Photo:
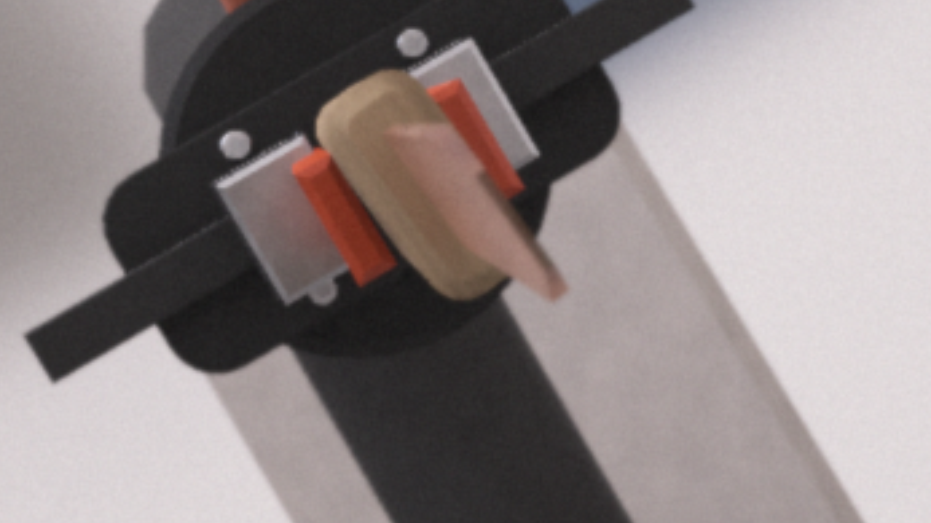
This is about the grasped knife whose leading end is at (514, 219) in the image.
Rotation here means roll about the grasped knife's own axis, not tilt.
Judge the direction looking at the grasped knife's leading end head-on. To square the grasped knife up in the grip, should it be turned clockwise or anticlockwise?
clockwise

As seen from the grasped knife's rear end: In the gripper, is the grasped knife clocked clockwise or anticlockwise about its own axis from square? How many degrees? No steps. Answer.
clockwise, 6°
